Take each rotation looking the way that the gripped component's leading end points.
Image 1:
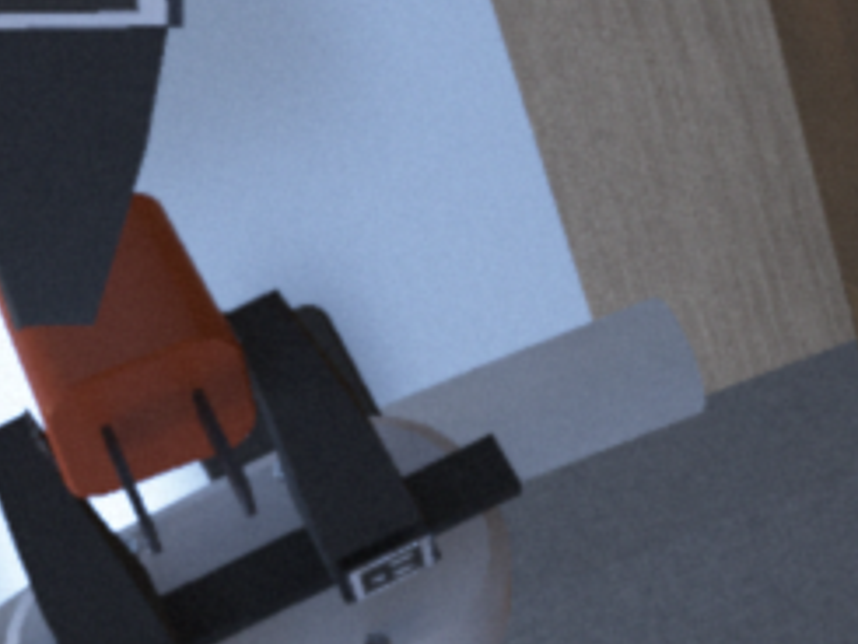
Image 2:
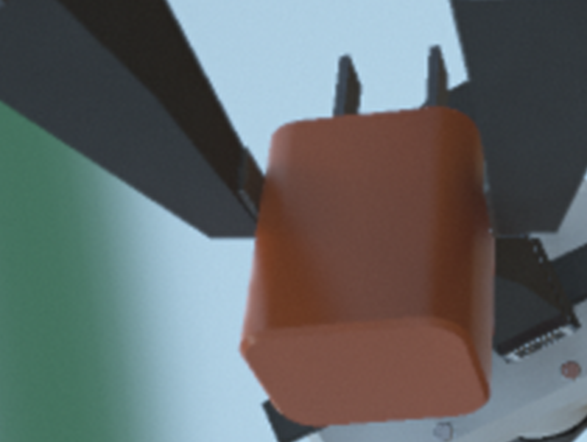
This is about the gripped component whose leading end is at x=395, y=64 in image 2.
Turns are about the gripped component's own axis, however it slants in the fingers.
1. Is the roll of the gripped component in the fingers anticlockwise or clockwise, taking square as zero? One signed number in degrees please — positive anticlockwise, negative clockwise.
7
